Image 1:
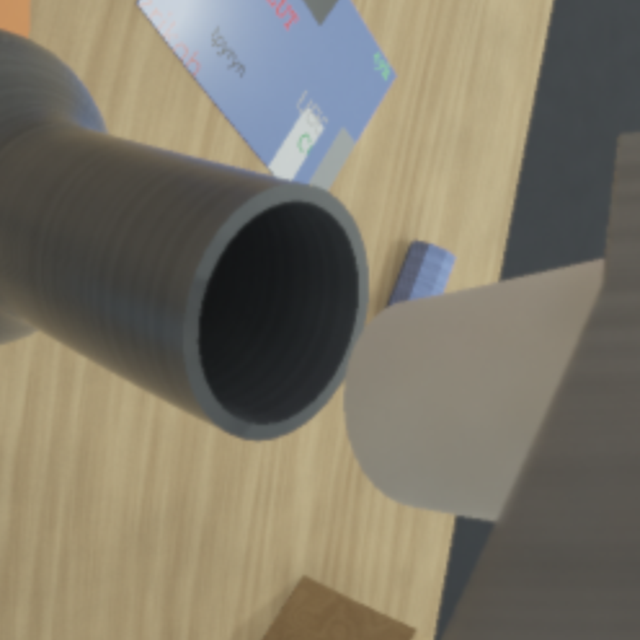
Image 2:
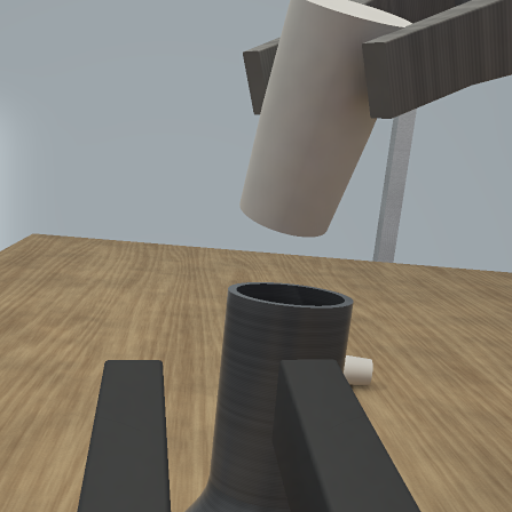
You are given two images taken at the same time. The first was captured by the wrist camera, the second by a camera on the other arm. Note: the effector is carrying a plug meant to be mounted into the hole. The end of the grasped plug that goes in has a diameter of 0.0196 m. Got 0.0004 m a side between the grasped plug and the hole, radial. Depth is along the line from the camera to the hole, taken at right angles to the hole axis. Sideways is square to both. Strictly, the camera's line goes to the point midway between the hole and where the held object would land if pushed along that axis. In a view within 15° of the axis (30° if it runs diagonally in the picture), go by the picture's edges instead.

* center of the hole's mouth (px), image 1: [285, 315]
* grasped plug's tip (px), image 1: [422, 403]
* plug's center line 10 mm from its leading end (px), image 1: [519, 401]
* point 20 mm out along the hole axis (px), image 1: [476, 376]
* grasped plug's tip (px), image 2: [283, 216]
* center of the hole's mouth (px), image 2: [290, 294]
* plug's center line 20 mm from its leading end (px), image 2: [318, 113]
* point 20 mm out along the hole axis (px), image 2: [302, 186]
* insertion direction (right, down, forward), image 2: [-0.08, 0.96, 0.25]
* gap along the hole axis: 14.1 mm
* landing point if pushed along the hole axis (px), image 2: [275, 289]
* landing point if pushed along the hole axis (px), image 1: [296, 358]
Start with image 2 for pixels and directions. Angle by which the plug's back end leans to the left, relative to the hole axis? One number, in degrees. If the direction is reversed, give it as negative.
-12
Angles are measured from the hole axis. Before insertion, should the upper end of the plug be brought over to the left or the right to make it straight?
left
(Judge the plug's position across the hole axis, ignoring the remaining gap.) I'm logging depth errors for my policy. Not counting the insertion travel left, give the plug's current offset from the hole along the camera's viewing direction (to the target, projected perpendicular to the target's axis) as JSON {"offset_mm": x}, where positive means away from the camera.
{"offset_mm": 3.7}
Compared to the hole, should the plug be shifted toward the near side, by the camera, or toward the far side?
Toward the near side, 3.7 mm.
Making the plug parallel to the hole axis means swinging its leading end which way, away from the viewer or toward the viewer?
toward
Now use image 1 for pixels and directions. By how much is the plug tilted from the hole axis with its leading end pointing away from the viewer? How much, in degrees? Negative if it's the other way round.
+14
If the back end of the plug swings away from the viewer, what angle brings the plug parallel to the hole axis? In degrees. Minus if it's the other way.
+14
